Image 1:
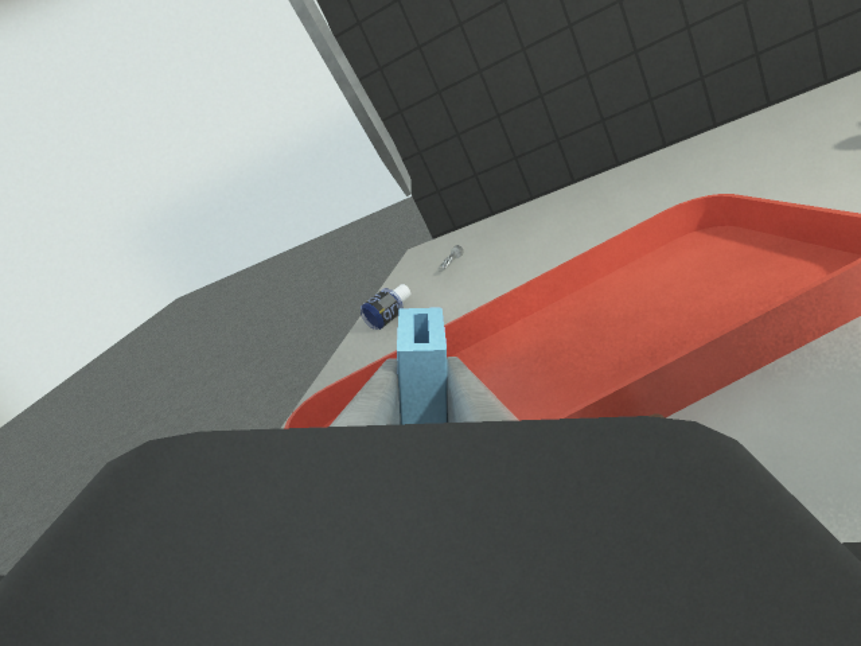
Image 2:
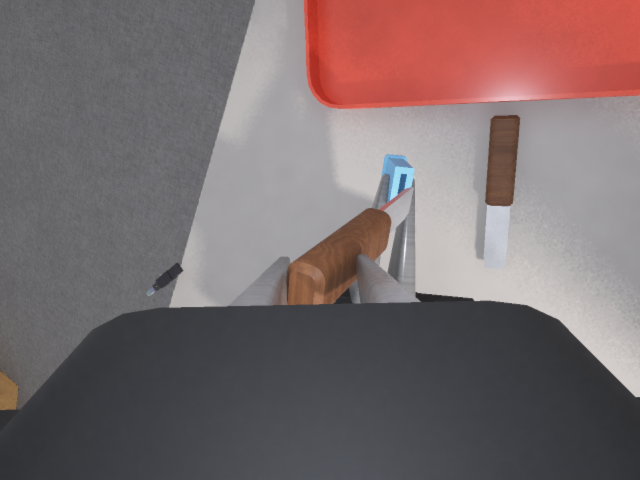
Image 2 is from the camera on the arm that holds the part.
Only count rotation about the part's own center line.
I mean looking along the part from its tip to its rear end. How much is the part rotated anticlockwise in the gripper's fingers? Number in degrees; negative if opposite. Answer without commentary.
+8
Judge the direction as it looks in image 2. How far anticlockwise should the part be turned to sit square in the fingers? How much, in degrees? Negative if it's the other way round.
+8
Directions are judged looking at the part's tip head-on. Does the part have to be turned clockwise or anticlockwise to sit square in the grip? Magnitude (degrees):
Clockwise, 8°
